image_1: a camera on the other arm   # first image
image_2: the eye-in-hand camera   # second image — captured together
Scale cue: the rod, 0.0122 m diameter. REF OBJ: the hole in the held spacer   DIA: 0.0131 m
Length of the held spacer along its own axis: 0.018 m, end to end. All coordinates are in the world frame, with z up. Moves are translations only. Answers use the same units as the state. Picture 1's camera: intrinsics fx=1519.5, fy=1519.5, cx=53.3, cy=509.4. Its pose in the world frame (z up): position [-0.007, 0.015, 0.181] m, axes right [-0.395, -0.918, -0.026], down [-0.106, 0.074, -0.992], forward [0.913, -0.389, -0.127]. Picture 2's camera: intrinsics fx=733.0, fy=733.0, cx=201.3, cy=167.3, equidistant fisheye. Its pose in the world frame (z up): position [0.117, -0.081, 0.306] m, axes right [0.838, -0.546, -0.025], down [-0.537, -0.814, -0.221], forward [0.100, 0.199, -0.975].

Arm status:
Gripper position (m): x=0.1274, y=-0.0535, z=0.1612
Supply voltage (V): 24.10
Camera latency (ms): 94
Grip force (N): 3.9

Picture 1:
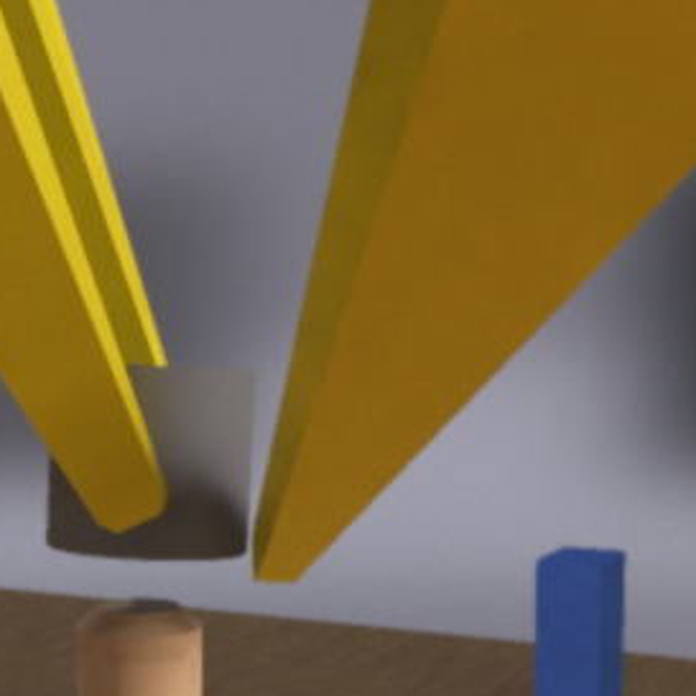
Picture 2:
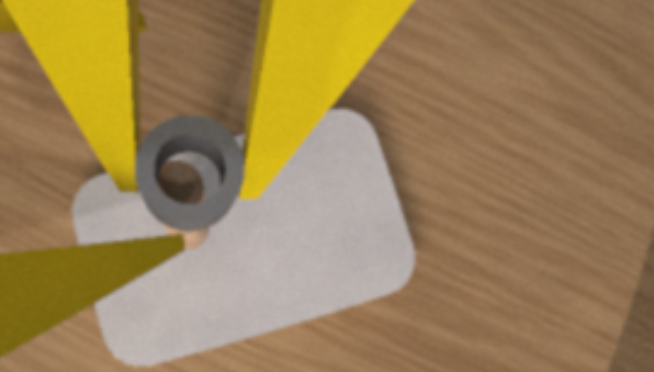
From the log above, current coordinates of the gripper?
x=0.1274, y=-0.0535, z=0.1612

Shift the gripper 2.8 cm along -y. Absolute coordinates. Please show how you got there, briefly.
Now at x=0.1274, y=-0.0535, z=0.1612
Move by x=0.0000, y=-0.0280, z=0.0000
x: 0.1274 + 0.0000 = 0.1274
y: -0.0535 - 0.0280 = -0.0815
z: 0.1612 + 0.0000 = 0.1612
Final answer: x=0.1274, y=-0.0815, z=0.1612
